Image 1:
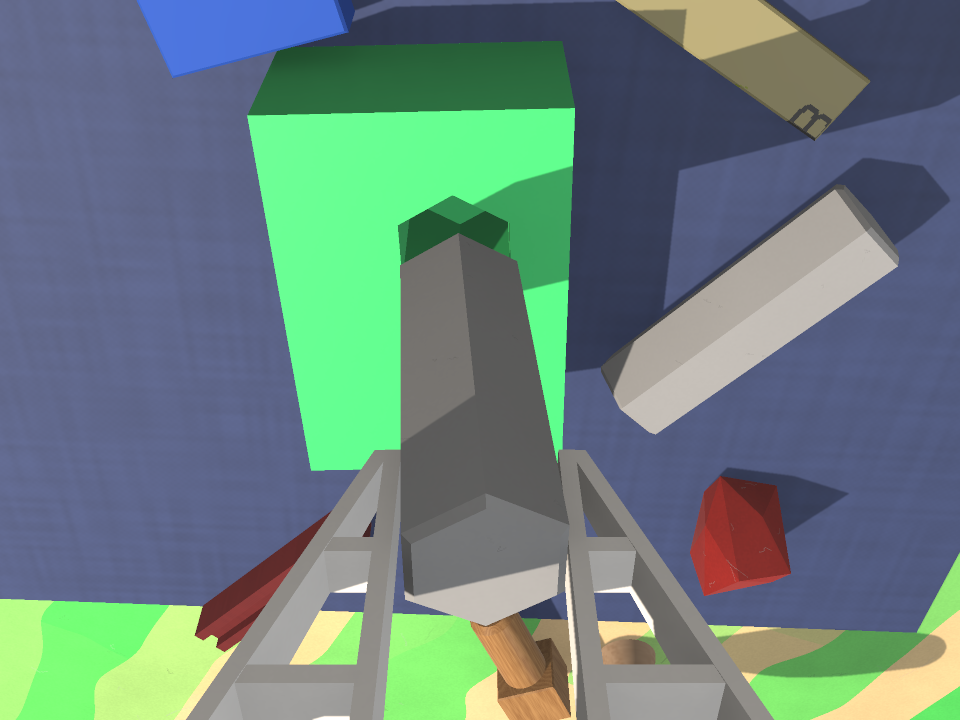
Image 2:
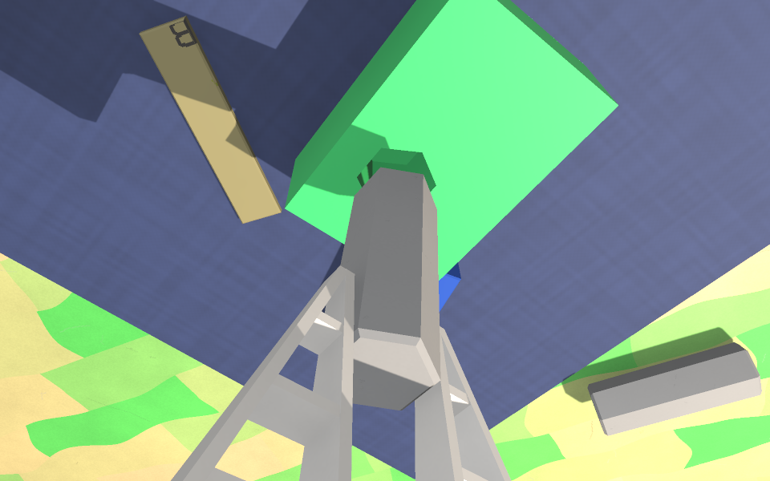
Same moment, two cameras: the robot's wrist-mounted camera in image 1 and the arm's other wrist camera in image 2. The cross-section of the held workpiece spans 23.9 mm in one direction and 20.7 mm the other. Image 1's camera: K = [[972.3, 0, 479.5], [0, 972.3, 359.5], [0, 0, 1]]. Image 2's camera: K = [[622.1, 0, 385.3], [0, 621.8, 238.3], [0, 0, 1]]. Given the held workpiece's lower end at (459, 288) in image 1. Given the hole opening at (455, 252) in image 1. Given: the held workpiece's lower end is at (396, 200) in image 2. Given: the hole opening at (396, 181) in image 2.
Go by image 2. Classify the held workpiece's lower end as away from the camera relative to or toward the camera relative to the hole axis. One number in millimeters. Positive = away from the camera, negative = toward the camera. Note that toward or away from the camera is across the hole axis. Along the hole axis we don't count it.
-0.8
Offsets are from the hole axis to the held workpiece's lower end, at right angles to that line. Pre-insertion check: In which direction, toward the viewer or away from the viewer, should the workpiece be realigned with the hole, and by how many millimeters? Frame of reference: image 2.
Away from the viewer, 0.8 mm
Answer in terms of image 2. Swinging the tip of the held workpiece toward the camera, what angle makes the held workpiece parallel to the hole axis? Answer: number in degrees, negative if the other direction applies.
+1.0
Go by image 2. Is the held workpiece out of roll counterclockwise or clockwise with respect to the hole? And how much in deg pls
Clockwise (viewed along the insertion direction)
1.4° clockwise
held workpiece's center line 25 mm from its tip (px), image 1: (466, 369)
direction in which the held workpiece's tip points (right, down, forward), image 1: [-0.07, -0.58, 0.81]
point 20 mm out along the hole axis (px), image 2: (399, 216)
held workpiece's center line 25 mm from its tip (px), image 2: (391, 250)
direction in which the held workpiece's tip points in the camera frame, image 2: [0.06, -0.56, 0.83]
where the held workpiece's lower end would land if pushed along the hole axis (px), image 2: (394, 179)
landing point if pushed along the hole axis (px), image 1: (460, 252)
